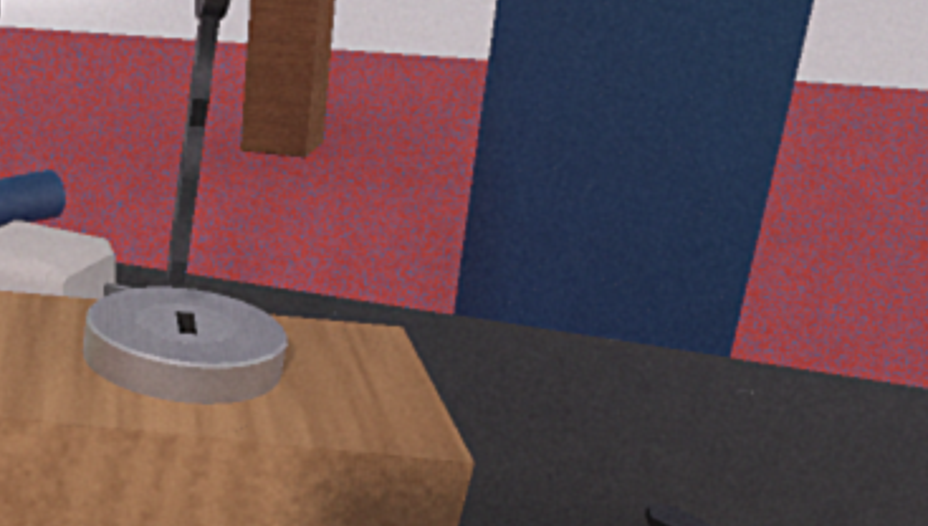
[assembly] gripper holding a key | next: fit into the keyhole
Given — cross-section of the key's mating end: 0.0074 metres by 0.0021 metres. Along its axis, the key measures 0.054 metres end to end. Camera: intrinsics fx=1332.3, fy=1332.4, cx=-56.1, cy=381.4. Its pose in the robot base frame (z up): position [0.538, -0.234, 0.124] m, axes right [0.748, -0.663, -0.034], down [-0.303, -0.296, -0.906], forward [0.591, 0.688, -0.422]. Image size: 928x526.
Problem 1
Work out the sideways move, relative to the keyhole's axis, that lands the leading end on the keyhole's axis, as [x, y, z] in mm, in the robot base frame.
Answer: [1.7, -1.5, -0.2]
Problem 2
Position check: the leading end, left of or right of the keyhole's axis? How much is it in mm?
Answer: Left, 2.2 mm
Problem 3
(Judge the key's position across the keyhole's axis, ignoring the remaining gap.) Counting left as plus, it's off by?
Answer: 2.2 mm
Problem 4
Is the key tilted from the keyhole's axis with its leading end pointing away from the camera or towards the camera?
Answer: Towards
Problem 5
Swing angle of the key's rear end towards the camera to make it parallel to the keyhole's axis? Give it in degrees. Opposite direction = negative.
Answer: 12
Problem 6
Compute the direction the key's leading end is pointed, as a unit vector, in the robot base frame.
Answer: [-0.22, -0.07, -0.97]
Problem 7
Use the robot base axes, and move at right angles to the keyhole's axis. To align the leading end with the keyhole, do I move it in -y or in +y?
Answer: -y
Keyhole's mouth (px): (186, 322)
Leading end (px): (175, 281)
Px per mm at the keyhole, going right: 7.5
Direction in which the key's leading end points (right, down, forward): [-0.09, 0.97, 0.23]
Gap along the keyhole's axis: 5.8 mm
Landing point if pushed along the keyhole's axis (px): (169, 322)
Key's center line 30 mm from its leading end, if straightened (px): (207, 54)
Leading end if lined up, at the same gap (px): (192, 282)
